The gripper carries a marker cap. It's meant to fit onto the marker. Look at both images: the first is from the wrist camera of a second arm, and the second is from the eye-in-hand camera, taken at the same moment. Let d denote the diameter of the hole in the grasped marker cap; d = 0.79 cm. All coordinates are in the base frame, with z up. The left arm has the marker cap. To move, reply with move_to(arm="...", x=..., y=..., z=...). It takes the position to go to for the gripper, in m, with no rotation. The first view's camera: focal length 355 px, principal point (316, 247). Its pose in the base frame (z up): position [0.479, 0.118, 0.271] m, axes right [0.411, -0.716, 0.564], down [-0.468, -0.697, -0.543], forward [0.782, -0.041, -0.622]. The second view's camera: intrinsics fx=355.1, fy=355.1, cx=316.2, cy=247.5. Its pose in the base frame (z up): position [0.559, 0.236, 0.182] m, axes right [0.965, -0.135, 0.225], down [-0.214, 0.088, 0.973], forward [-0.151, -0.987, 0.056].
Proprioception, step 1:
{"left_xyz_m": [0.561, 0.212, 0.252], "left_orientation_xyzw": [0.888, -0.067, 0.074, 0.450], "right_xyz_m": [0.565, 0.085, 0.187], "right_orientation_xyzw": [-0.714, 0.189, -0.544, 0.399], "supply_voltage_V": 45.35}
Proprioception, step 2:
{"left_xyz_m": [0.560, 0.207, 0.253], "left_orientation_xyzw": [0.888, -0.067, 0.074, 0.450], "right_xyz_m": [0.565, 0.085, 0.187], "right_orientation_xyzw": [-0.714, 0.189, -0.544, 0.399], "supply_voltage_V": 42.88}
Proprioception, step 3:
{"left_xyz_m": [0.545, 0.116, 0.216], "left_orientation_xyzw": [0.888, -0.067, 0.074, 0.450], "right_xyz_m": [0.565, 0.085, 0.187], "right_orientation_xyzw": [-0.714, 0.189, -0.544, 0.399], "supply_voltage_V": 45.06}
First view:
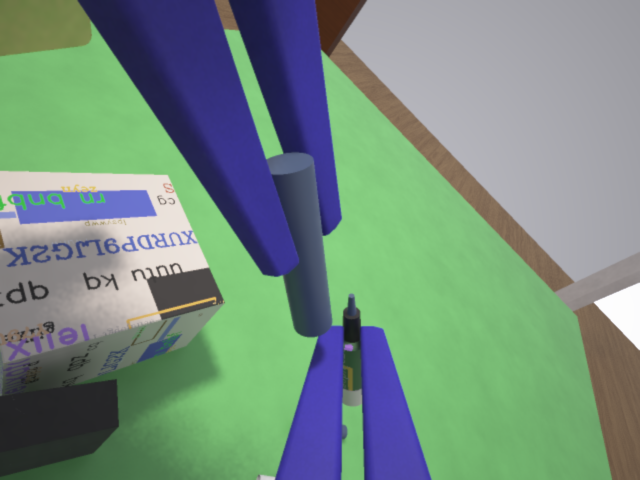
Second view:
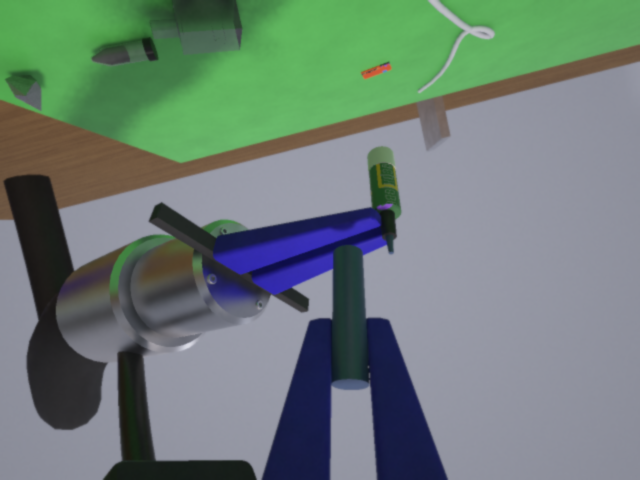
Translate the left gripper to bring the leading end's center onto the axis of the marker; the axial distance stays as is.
move_to(arm="left", x=0.561, y=0.112, z=0.221)

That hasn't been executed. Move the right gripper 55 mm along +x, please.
move_to(arm="right", x=0.620, y=0.085, z=0.187)

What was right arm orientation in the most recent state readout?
[-0.714, 0.189, -0.544, 0.399]
